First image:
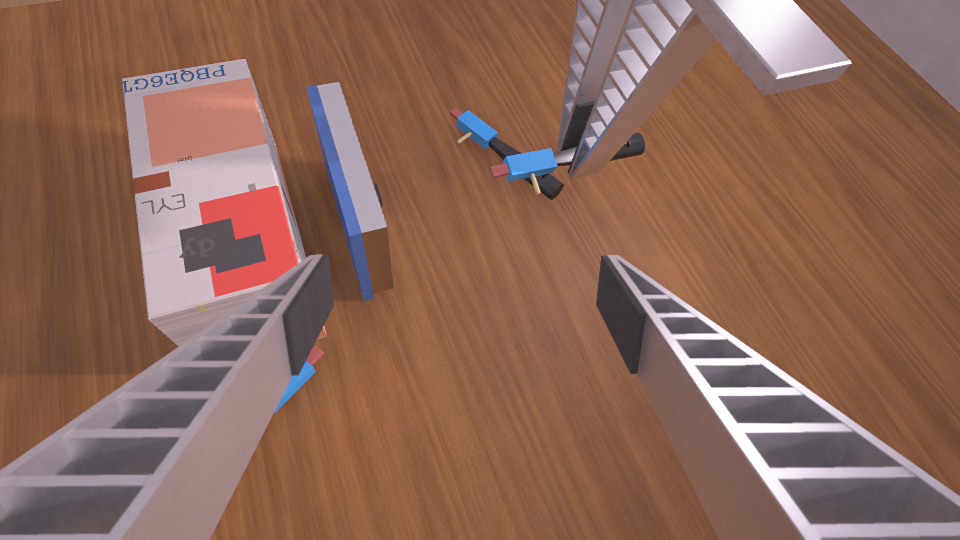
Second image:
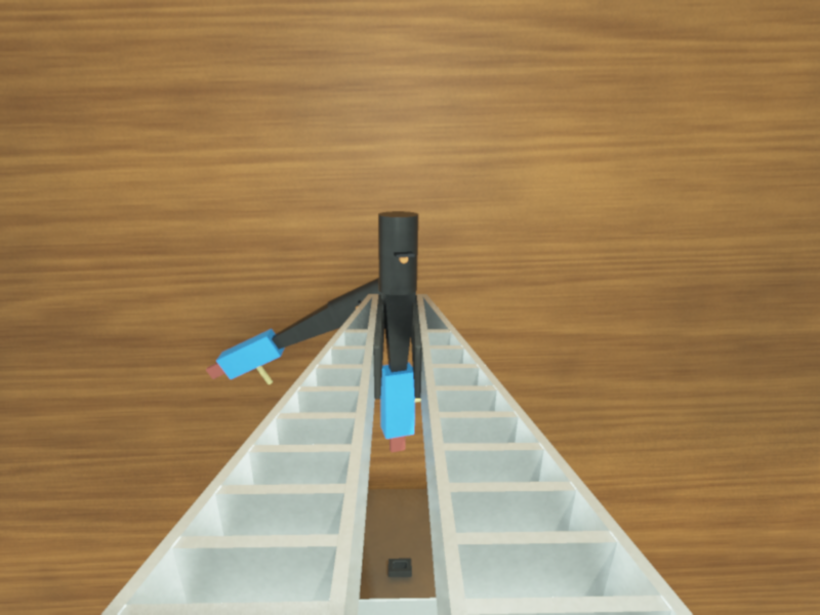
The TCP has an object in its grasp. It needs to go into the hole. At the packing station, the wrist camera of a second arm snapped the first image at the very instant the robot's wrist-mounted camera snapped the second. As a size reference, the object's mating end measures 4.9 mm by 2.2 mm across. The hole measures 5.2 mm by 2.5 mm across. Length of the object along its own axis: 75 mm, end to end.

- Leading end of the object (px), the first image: [491, 172]
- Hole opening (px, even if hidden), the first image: [379, 194]
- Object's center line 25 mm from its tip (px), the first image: [543, 162]
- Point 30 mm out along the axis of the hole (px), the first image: [450, 179]
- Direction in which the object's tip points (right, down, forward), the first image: [-0.93, 0.23, -0.28]
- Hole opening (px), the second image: [400, 564]
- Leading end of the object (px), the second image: [397, 449]
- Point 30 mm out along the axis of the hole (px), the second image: [400, 501]
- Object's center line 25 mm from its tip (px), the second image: [397, 380]
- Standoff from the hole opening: 49.2 mm
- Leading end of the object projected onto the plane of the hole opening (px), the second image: [397, 557]
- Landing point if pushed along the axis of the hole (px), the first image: [379, 197]
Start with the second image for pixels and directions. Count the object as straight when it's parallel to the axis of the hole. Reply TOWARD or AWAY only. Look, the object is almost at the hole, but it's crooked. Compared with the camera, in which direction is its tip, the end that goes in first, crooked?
TOWARD
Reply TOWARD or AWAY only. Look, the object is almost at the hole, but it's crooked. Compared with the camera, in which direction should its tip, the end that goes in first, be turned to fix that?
AWAY
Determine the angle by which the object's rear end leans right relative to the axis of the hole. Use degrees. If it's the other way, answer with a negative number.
0
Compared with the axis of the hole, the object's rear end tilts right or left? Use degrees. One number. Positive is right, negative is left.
0
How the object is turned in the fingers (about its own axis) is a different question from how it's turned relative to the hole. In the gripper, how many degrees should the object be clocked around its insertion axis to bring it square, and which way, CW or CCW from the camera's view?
16° CW
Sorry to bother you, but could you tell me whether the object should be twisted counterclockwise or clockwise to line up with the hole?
Clockwise
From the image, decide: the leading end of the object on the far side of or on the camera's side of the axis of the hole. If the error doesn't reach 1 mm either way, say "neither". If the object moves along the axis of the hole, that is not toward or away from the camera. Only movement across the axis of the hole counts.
Far side
